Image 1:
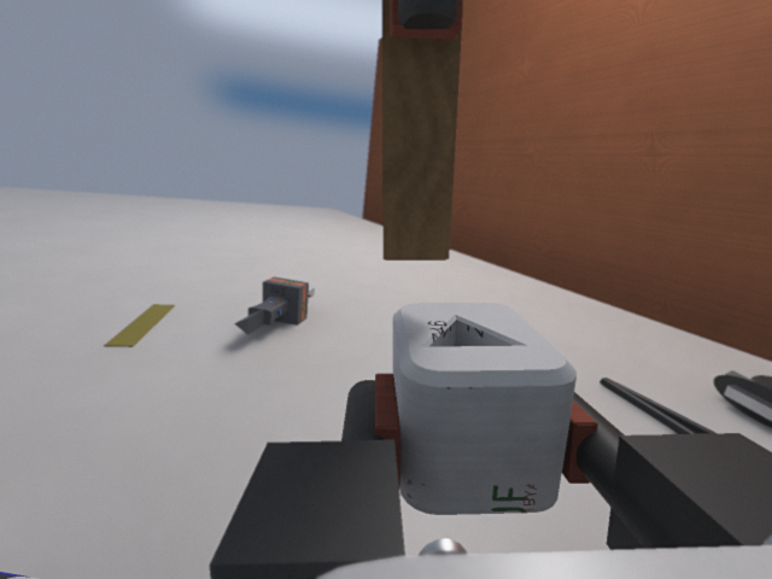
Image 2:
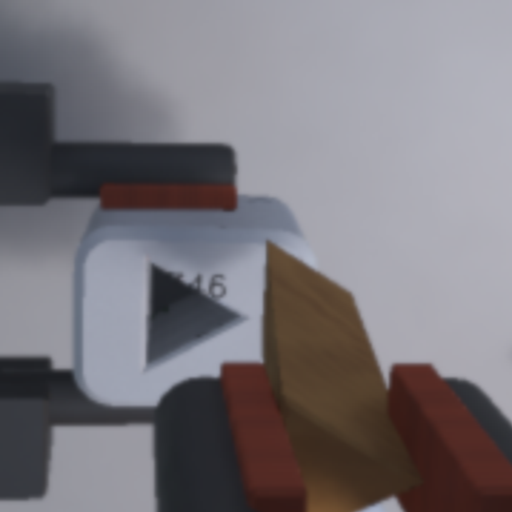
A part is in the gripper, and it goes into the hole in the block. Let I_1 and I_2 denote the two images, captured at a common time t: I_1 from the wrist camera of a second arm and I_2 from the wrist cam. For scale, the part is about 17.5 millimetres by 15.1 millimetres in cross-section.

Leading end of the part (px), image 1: (414, 256)
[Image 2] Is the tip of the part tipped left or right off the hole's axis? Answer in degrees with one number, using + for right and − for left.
3
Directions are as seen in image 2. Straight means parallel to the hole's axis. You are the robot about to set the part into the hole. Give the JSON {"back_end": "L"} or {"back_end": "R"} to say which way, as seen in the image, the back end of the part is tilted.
{"back_end": "L"}
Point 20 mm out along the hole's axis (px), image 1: (472, 251)
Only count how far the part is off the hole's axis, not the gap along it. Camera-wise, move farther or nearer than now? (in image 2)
Farther
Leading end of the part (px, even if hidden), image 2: (293, 288)
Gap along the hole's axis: 15 mm
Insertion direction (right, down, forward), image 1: [0.00, 0.96, 0.28]
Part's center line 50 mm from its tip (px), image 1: (419, 47)
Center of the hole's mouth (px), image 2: (178, 315)
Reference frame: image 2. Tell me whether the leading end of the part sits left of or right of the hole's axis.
Right
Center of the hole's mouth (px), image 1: (467, 334)
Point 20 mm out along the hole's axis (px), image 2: (177, 357)
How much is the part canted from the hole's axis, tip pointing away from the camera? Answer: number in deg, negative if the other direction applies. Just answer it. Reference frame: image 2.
1
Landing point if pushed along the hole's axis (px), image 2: (283, 263)
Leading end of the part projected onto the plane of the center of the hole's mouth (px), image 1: (413, 308)
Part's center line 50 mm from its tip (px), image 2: (316, 420)
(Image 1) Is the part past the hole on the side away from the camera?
Yes
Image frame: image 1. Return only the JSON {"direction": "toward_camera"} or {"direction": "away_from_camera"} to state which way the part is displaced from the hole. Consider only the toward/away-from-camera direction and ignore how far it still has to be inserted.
{"direction": "away_from_camera"}
